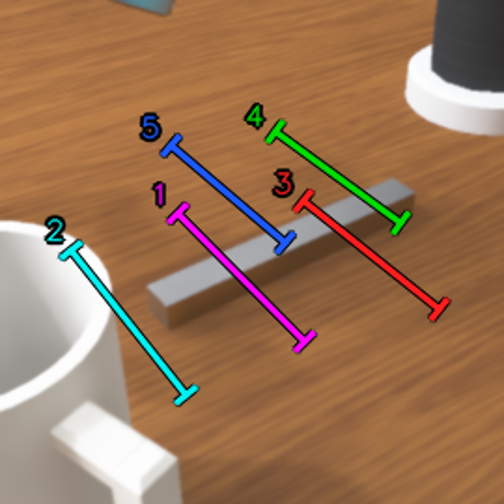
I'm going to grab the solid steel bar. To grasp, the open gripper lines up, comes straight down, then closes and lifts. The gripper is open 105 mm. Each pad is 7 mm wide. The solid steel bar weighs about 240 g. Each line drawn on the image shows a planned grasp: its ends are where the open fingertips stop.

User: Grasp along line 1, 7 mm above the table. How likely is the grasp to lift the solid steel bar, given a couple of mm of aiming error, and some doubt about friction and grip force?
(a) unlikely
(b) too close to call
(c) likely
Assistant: c
